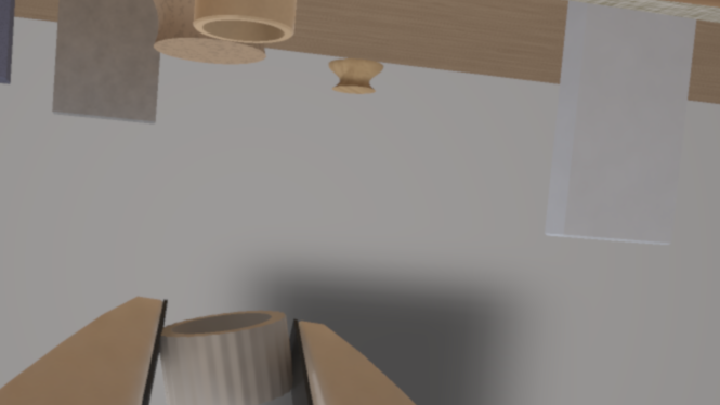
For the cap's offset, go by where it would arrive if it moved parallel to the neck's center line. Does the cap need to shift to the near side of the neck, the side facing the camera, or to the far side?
near
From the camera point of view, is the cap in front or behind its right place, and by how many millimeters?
Behind, 3.4 mm
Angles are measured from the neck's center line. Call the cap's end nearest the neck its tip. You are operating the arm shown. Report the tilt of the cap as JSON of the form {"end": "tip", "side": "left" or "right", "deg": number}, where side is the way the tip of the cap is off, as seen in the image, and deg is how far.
{"end": "tip", "side": "left", "deg": 12}
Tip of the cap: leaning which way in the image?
Left
